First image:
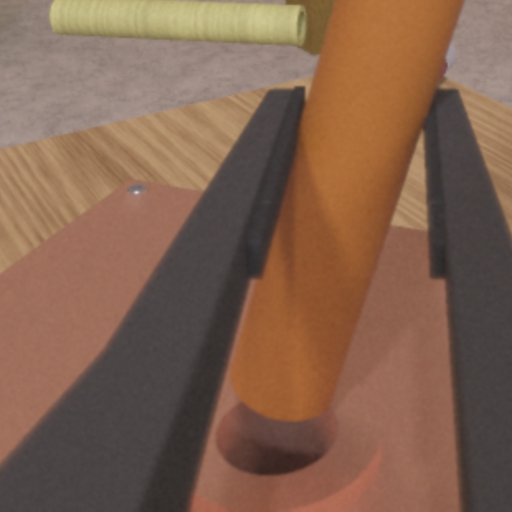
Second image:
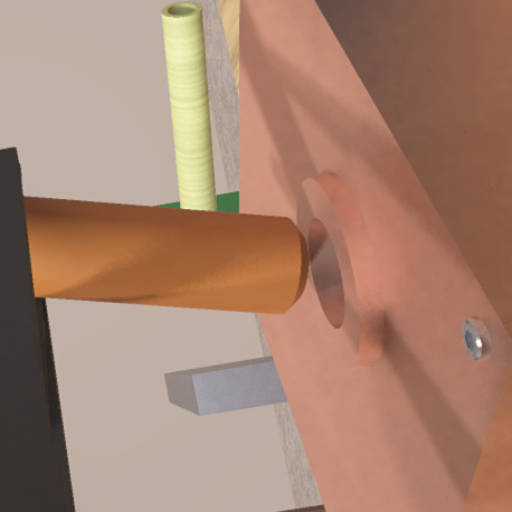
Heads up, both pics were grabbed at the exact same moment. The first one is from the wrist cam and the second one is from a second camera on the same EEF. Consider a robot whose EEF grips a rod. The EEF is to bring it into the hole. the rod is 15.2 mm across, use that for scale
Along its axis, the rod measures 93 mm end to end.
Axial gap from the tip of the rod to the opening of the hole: 4 mm
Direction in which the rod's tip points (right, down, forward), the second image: [0.99, 0.08, 0.08]
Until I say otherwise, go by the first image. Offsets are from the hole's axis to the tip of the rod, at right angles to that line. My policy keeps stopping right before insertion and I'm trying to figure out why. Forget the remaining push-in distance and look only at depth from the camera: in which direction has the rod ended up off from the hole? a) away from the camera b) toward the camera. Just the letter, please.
a
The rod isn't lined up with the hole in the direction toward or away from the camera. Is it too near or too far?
Too far
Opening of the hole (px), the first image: (277, 430)
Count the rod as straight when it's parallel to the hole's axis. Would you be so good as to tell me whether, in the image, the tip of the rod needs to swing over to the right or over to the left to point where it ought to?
It needs to swing 16° over to the right.
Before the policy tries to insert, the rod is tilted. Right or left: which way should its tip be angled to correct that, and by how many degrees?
Right, 16 degrees
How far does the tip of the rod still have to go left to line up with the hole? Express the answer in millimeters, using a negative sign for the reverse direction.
1
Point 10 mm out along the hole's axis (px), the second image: (259, 284)
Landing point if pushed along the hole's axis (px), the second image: (318, 262)
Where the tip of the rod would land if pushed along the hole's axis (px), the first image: (280, 413)
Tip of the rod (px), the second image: (294, 266)
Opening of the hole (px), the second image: (325, 273)
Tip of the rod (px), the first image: (279, 392)
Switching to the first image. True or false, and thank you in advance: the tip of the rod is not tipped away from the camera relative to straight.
False
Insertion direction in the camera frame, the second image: [0.98, -0.17, -0.06]
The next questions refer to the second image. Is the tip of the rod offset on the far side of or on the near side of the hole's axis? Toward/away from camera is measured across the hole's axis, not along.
Far side
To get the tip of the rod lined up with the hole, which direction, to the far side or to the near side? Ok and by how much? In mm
Near side, 3 mm
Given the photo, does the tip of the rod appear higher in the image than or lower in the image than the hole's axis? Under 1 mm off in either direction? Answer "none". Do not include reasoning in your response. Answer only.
Higher
